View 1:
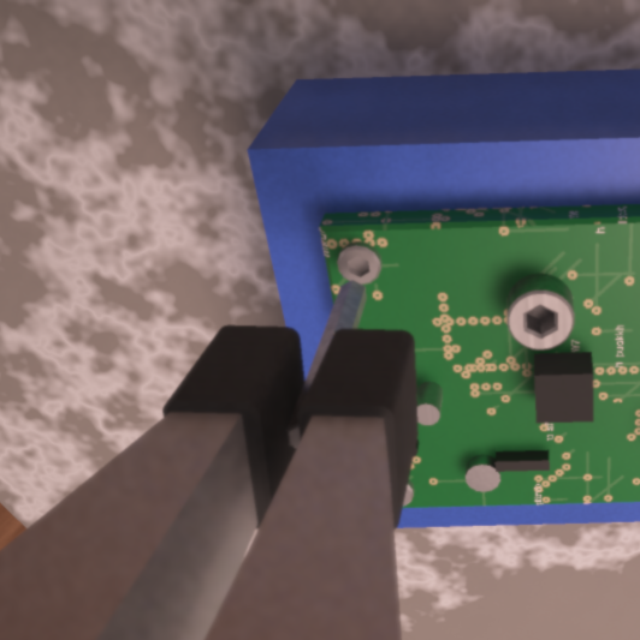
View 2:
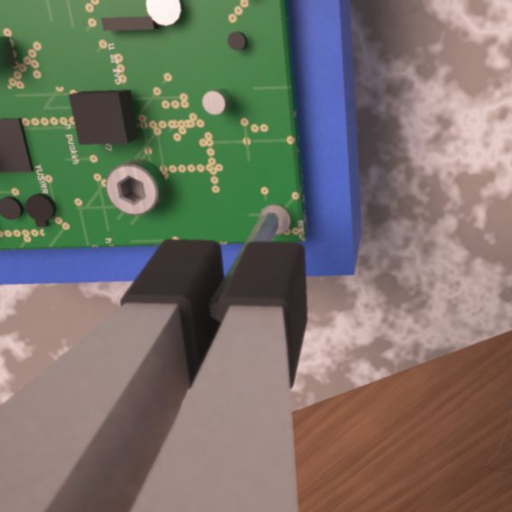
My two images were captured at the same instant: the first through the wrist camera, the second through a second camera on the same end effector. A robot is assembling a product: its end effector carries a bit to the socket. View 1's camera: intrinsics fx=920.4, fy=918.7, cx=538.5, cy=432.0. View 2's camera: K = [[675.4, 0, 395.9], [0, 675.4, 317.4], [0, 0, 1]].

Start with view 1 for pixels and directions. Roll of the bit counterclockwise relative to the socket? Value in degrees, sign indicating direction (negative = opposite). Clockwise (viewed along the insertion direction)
-3.5

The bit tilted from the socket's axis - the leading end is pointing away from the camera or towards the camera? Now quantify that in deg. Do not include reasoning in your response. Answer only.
Away, 4.2 degrees

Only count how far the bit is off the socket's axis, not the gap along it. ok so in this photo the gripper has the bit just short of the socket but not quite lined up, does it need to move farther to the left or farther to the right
farther to the right

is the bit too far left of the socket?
yes

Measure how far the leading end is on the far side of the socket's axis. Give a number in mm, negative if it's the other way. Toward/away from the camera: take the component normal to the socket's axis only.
-0.9

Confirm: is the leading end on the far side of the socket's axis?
No
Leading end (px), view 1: (353, 292)
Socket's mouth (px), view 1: (540, 321)
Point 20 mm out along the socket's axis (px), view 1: (542, 396)
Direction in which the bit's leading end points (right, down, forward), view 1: [-0.03, -0.54, 0.84]
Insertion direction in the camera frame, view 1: [-0.01, -0.60, 0.80]
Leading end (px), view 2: (269, 221)
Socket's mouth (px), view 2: (131, 190)
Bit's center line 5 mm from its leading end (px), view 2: (265, 230)
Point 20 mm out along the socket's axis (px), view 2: (89, 217)
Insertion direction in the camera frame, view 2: [0.00, -0.40, 0.92]
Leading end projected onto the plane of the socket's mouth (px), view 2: (271, 219)
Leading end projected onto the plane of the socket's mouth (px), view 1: (355, 287)

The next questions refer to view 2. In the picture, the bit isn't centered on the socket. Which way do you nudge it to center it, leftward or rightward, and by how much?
Leftward, 27.2 mm

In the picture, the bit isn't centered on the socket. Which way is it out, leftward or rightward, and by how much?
Rightward, 27.2 mm
